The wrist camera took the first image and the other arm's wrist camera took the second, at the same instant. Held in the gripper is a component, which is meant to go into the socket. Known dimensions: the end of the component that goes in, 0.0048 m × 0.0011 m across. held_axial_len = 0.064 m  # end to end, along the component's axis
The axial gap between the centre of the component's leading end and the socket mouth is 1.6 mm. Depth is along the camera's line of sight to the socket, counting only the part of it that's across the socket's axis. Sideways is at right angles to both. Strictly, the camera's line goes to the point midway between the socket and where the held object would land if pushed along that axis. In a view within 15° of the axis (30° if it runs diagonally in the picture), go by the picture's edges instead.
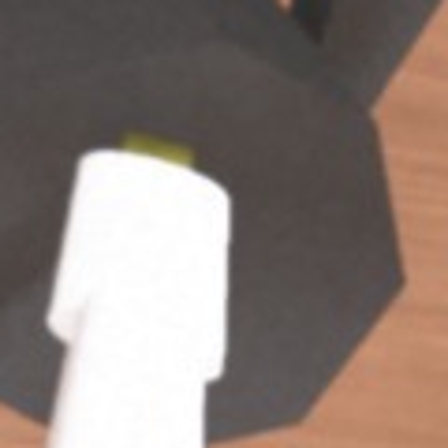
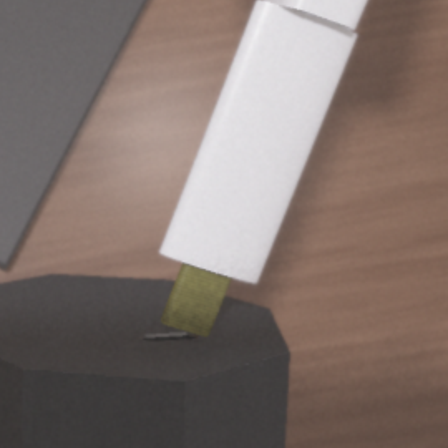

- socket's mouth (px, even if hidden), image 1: (142, 172)
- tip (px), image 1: (156, 147)
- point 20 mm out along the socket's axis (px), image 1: (230, 332)
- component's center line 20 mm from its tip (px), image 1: (142, 273)
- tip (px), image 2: (183, 329)
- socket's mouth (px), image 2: (169, 336)
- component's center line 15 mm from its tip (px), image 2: (245, 174)
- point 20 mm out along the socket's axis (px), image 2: (176, 124)
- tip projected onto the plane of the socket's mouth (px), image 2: (183, 346)
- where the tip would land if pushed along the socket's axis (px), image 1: (150, 136)

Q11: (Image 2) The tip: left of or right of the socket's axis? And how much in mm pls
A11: right, 1.2 mm

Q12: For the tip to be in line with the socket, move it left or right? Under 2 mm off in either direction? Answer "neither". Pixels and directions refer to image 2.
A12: neither

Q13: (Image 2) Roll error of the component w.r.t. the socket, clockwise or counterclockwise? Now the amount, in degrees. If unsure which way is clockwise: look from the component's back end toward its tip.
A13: clockwise, 2°

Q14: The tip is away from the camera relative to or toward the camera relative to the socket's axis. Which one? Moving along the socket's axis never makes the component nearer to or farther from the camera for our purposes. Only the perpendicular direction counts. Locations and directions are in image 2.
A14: toward

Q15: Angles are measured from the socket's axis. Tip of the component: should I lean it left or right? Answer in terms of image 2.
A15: Right.
